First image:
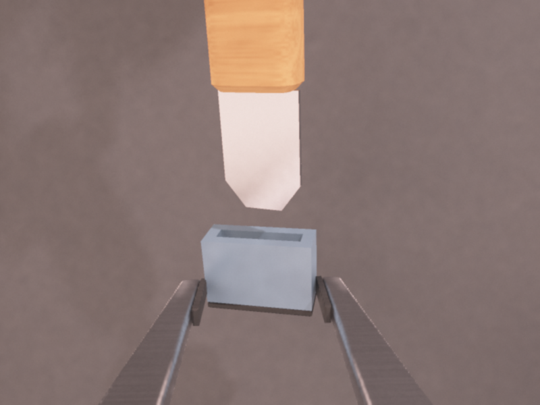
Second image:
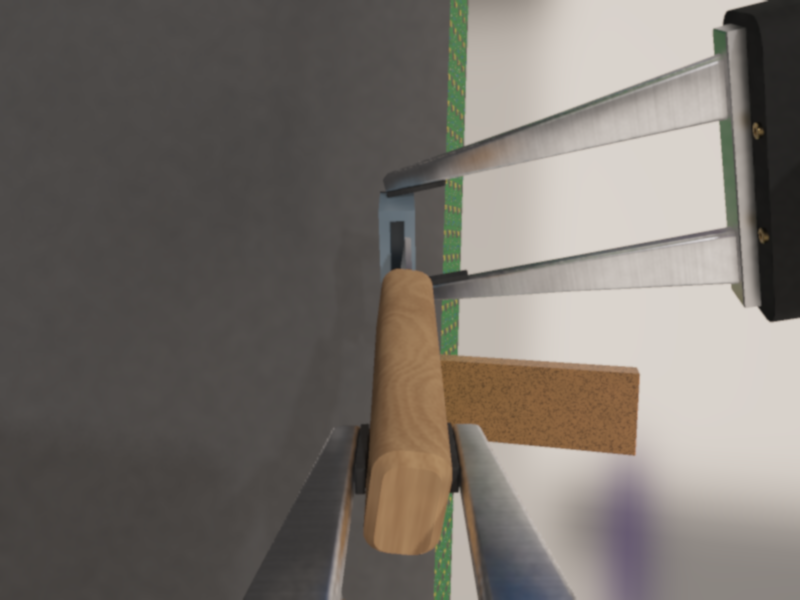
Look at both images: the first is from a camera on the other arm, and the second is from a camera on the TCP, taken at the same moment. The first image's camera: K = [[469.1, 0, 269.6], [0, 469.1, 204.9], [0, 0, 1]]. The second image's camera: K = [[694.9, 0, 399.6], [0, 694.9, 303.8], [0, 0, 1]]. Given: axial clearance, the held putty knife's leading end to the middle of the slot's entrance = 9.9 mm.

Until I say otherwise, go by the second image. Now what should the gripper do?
Turn the held putty knife 8.3 degrees anticlockwise, as seen from its tail end. Shift the held putty knife 2 mm to the left and 2 mm further from the camera. Then push it straight in.

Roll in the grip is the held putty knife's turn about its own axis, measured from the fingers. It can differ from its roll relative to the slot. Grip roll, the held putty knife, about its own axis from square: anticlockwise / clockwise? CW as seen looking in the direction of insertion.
Clockwise

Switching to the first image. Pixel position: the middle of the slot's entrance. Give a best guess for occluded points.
(259, 235)

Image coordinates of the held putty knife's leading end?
(264, 208)

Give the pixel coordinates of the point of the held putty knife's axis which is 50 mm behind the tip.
(254, 24)

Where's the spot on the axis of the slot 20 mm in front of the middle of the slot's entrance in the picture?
(255, 172)

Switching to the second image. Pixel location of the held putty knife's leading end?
(403, 261)

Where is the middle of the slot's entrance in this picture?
(397, 256)

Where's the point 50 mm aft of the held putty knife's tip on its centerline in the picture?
(404, 330)

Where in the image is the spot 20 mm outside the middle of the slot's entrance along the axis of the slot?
(397, 279)

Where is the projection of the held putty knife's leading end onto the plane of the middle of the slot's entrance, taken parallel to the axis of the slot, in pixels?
(402, 250)

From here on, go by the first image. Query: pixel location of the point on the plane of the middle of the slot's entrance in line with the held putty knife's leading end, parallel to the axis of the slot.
(265, 238)

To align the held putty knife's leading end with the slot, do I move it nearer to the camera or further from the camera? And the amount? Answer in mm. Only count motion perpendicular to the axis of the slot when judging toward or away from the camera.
Further, 2 mm

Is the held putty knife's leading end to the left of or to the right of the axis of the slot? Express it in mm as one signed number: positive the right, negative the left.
2

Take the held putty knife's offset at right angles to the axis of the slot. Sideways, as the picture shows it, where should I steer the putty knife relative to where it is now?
Further left
